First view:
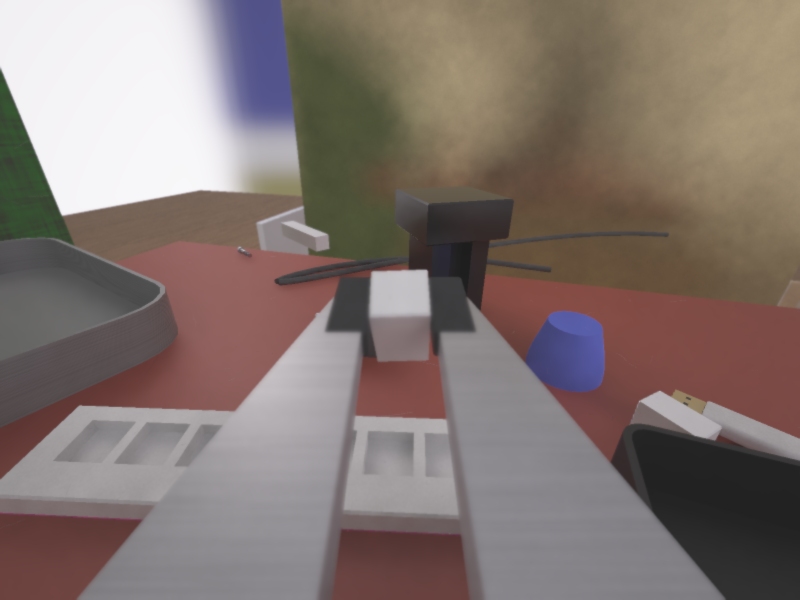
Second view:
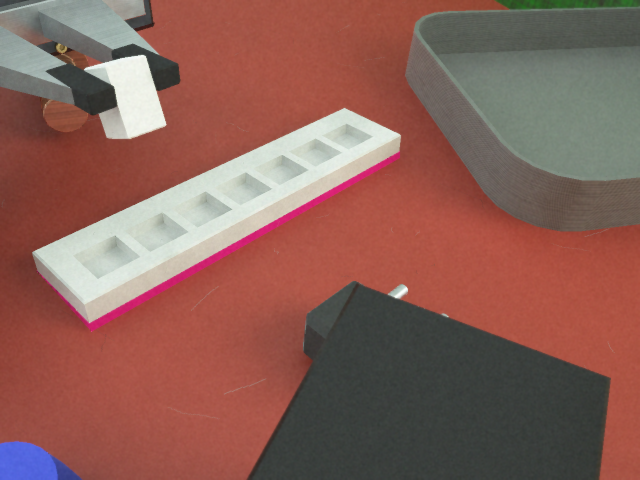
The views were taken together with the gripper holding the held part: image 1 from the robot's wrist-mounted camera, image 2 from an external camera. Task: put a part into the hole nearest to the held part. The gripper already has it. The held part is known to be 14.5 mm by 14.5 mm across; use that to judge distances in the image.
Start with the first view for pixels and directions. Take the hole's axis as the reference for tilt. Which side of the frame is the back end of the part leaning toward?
Left
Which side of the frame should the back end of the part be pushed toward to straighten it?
Right
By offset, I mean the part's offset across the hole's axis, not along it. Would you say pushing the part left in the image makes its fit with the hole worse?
No
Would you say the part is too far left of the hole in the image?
No
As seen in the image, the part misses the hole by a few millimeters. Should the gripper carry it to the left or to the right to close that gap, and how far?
To the left, 4 mm
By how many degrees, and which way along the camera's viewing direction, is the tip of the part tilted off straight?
21° away from the camera
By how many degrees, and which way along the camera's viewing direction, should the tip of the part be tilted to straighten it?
21° toward the camera
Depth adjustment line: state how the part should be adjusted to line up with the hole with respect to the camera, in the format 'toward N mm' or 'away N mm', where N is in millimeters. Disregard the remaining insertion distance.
toward 5 mm
